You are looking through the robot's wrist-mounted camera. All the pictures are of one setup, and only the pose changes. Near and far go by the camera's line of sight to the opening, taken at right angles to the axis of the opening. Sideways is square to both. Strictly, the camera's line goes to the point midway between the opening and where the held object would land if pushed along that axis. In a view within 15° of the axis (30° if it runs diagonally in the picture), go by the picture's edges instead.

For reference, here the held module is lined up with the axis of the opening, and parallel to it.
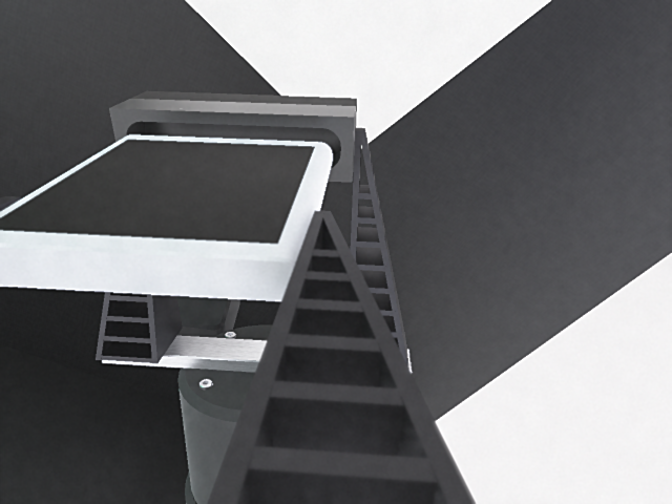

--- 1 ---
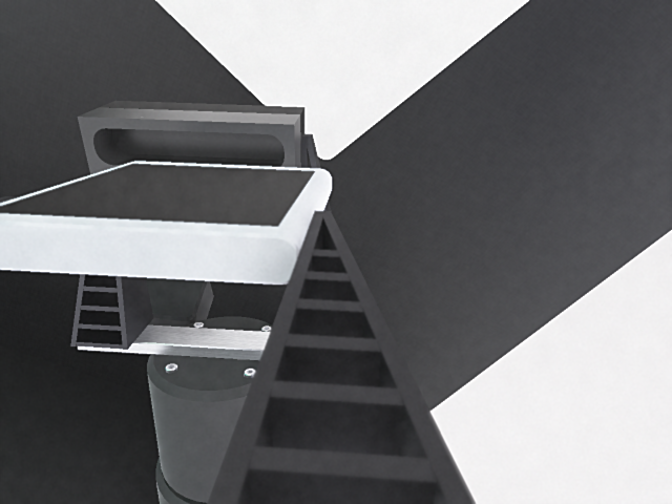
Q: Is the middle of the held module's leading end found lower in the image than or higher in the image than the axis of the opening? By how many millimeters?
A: Lower, 1.8 mm

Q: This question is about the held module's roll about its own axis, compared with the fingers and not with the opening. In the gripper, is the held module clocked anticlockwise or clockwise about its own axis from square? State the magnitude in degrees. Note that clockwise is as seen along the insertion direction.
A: 0 deg

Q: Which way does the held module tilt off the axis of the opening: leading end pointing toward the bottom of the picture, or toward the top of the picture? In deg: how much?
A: Down, 9 deg

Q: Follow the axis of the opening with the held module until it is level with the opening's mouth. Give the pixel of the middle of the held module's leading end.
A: (246, 156)

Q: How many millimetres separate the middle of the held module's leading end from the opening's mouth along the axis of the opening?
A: 23.3 mm

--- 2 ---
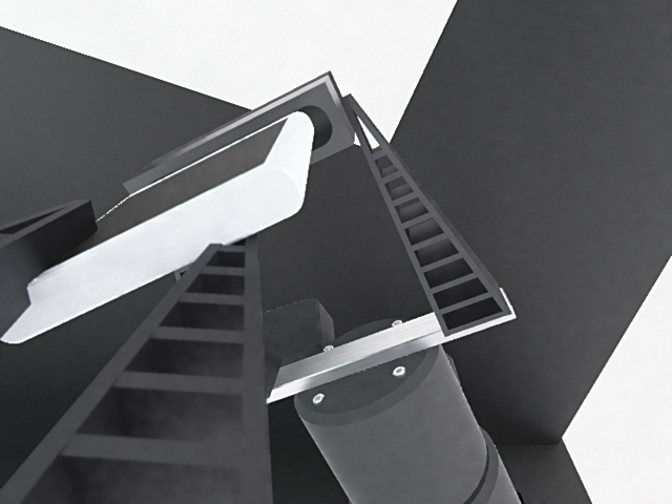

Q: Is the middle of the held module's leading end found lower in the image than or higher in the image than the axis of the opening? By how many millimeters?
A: Higher, 1.6 mm

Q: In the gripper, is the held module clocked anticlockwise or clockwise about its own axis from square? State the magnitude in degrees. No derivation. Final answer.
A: Anticlockwise, 27 deg

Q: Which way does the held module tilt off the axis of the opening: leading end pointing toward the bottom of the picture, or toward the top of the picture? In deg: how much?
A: Down, 4 deg

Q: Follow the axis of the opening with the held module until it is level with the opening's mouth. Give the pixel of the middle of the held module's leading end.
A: (225, 159)

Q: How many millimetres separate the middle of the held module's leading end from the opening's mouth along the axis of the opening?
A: 8.8 mm

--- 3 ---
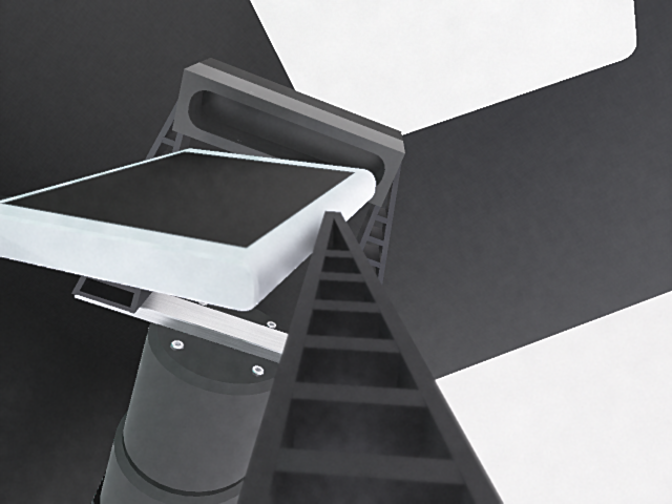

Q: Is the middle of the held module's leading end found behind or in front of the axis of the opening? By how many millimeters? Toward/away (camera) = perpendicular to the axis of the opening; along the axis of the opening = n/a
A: Behind, 4.0 mm

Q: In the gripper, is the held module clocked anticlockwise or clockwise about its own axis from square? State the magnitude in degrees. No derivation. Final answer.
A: Clockwise, 1 deg

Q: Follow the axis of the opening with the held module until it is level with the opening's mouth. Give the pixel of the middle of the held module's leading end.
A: (284, 153)

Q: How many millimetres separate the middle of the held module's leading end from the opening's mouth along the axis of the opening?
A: 19.8 mm

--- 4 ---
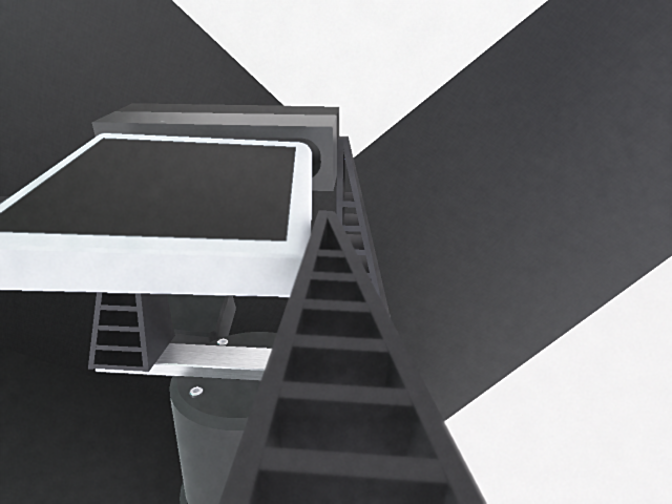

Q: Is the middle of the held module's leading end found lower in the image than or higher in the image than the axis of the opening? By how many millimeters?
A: Higher, 3.6 mm

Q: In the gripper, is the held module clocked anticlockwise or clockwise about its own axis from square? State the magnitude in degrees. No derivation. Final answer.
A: Clockwise, 2 deg

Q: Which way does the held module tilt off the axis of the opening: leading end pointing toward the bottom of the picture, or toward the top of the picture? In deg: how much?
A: 0 deg

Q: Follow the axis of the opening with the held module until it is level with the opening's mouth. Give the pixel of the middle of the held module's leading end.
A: (212, 146)

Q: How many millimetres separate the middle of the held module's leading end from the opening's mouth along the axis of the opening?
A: 6.5 mm
